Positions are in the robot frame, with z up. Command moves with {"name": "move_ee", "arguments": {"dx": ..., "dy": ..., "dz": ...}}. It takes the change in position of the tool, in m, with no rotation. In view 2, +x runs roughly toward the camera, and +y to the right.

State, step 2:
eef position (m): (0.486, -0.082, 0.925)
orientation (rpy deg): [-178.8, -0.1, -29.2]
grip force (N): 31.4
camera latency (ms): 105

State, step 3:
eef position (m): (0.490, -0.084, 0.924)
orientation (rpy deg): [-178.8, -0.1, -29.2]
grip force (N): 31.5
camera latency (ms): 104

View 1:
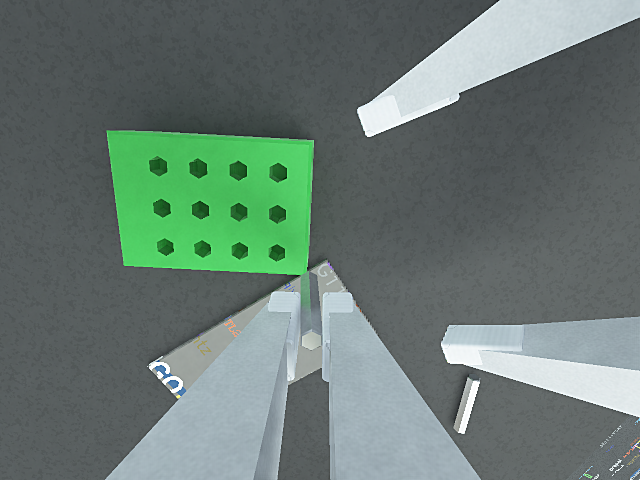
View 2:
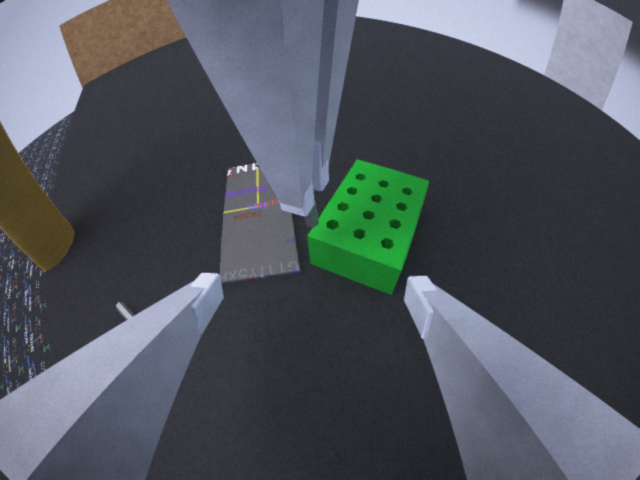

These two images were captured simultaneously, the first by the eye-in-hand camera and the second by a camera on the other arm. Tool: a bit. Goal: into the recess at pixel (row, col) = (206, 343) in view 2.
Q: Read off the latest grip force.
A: 31.5 N
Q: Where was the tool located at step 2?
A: (0.486, -0.082, 0.925)
